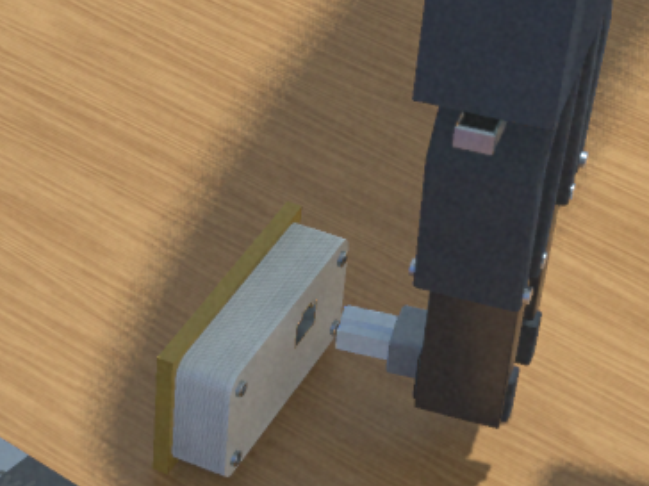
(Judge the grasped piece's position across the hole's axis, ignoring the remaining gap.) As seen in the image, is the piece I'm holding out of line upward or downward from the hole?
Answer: upward

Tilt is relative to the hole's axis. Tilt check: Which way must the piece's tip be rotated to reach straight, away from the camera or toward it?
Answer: The tip must be rotated 8° away from the camera.

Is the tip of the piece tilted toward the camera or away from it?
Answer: toward

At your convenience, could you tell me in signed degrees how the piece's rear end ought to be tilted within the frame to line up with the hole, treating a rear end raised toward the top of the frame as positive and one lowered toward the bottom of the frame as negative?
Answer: -7°
